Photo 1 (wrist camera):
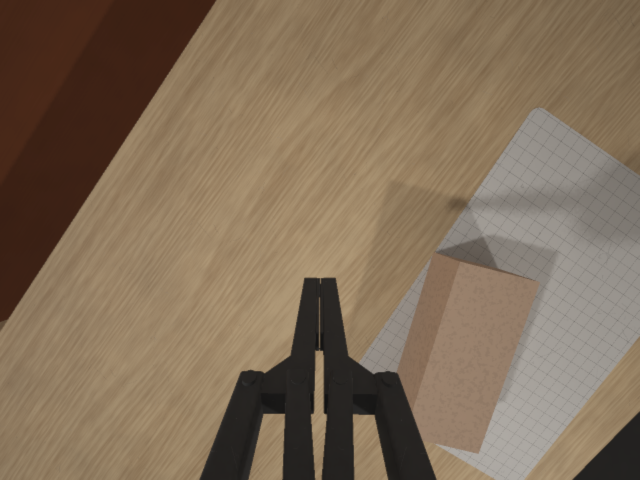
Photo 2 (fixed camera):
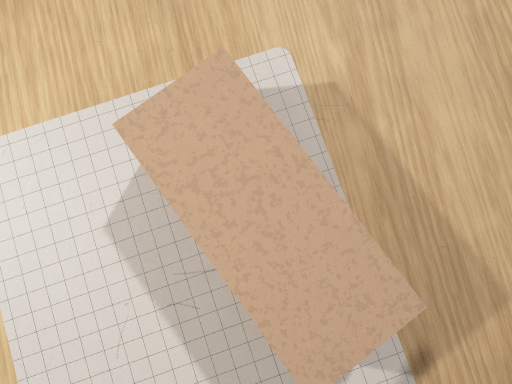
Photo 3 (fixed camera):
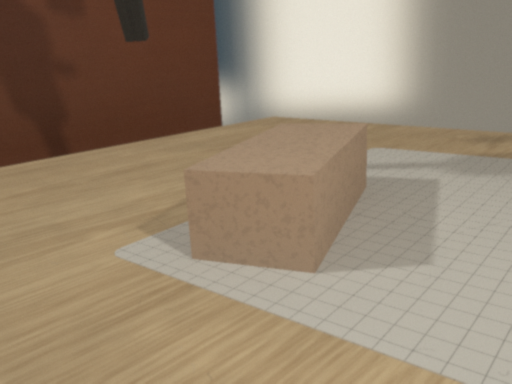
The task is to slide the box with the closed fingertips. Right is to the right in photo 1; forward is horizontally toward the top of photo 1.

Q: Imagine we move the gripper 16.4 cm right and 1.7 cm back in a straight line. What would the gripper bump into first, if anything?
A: Nothing
